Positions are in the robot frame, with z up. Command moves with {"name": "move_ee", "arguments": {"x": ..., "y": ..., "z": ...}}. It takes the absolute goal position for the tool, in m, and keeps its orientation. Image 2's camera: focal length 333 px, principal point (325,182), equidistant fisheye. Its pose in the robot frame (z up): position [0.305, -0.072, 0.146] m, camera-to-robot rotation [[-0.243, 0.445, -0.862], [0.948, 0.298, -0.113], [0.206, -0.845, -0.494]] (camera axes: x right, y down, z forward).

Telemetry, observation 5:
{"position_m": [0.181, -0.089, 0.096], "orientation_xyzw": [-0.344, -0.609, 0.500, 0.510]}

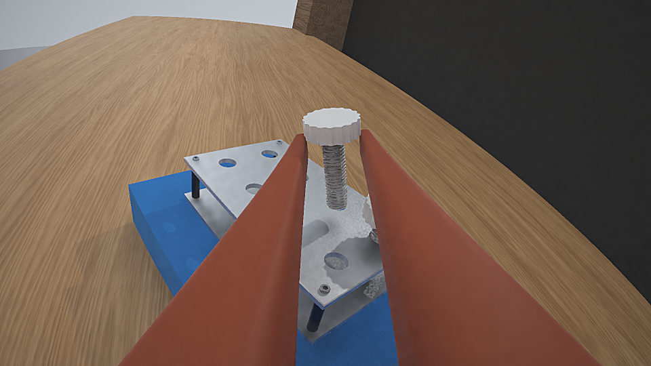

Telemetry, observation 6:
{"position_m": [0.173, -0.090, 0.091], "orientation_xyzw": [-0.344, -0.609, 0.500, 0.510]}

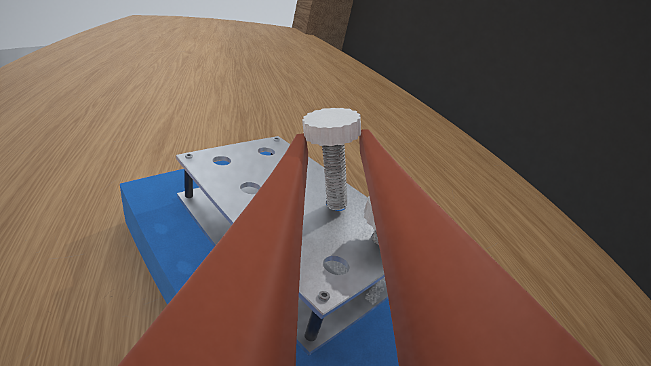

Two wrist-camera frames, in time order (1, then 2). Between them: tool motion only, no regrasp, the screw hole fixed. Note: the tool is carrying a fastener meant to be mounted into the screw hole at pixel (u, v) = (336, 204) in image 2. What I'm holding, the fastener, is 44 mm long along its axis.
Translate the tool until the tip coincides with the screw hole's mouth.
{"name": "move_ee", "arguments": {"x": 0.170, "y": -0.091, "z": 0.089}}
